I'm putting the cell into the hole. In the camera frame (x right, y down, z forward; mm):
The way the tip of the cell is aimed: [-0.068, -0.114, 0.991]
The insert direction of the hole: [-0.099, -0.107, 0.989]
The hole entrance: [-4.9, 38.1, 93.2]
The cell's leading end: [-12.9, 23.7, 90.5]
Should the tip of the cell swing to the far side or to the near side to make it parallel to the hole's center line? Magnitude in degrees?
0°
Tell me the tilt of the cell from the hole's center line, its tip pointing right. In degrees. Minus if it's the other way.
2
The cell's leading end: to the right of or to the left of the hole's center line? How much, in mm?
8.0 mm left
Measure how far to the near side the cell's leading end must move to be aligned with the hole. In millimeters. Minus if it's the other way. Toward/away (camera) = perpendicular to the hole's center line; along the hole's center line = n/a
-14.6
